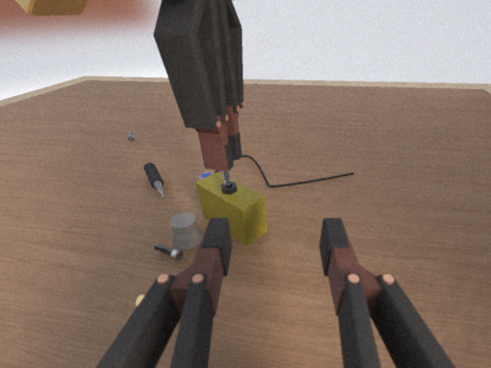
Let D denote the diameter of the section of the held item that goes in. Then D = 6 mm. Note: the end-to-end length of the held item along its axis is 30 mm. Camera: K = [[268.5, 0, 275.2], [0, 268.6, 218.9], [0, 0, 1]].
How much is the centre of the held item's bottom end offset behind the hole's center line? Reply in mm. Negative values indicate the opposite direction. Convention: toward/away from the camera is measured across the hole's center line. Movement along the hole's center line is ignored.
0.5

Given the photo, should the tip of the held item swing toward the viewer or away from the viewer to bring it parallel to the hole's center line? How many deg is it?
Unclear from this view: somewhere between 6 deg toward and 27 deg away. I'd look again from closer, or from another side.
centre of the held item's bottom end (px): [227, 184]
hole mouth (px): [228, 185]
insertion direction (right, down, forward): [0.02, 0.78, 0.63]
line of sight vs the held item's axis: 60 deg
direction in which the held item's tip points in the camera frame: [0.02, 0.79, 0.61]
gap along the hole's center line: 1.3 mm
